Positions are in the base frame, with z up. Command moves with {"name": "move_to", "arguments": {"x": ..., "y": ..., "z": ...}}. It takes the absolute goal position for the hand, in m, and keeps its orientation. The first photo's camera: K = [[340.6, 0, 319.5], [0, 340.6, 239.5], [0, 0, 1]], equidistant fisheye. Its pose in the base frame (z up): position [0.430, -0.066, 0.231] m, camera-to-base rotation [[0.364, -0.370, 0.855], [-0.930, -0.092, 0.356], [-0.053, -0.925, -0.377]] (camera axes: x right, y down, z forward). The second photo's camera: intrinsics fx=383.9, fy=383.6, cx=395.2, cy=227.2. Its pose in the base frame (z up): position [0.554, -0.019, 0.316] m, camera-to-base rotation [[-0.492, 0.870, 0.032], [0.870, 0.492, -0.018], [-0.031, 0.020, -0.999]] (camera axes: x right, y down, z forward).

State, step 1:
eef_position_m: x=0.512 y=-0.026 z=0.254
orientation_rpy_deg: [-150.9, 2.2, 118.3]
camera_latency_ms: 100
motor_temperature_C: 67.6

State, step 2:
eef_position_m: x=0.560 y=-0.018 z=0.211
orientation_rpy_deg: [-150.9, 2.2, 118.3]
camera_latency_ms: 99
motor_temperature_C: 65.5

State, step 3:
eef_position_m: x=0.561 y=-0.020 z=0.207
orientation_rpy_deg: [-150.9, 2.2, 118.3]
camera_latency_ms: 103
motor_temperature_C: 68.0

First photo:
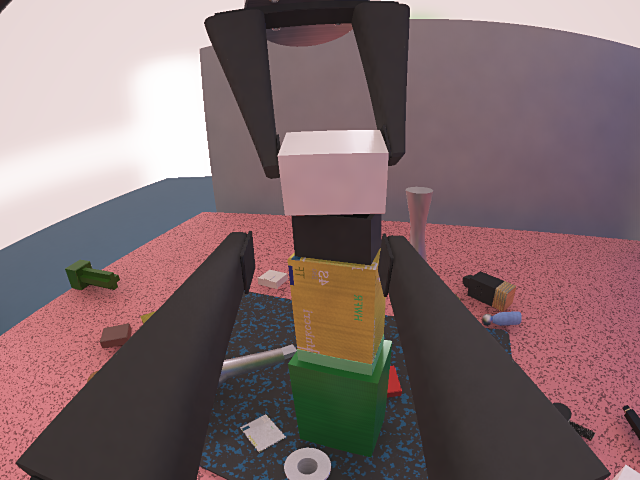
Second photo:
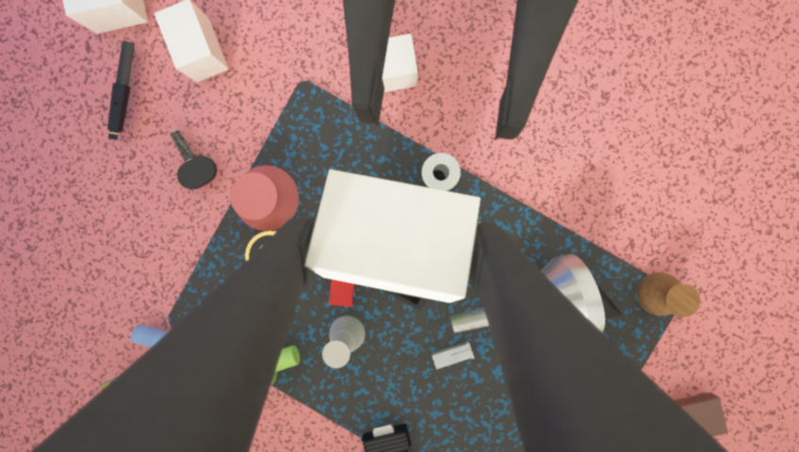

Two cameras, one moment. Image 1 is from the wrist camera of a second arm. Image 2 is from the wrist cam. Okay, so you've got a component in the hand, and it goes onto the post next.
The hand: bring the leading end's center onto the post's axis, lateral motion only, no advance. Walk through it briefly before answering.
Now at x=0.561 y=-0.020 z=0.207
Move by x=0.004 y=0.000 z=0.000
x: 0.561 + 0.004 = 0.565
y: -0.020 + 0.000 = -0.020
z: 0.207 + 0.000 = 0.207
Final answer: {"name": "move_to", "arguments": {"x": 0.565, "y": -0.020, "z": 0.207}}
